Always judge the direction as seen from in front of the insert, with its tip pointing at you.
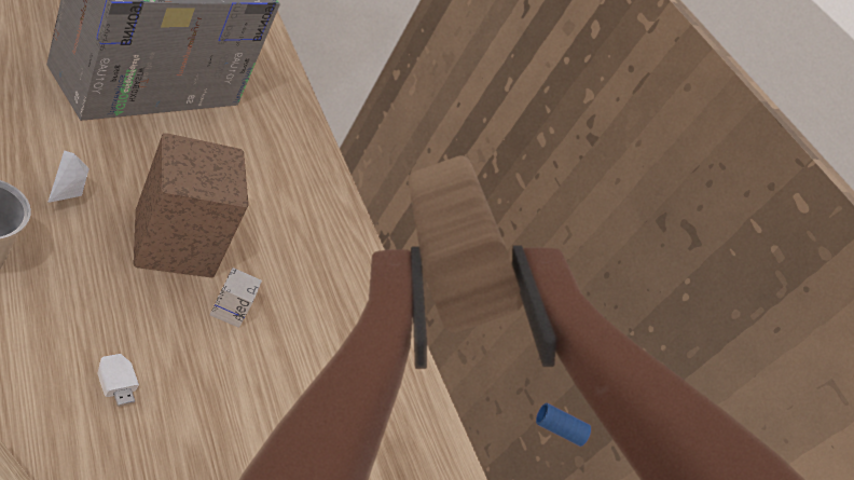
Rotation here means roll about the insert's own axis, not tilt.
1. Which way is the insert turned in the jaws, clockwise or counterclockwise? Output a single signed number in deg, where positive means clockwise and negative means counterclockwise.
18.7
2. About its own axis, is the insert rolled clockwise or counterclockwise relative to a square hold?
clockwise
